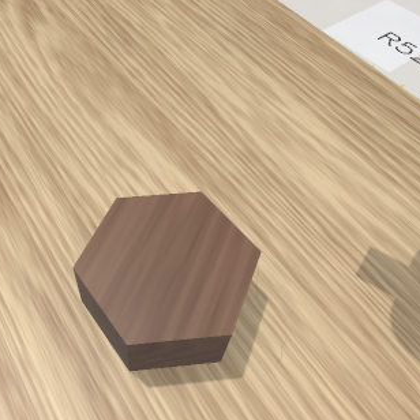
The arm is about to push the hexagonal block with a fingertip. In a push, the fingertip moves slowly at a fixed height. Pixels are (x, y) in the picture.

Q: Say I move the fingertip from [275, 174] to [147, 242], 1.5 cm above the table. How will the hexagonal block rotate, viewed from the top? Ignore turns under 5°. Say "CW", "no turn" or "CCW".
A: CCW

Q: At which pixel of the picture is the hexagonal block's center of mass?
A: [167, 277]

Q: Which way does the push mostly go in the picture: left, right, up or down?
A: left
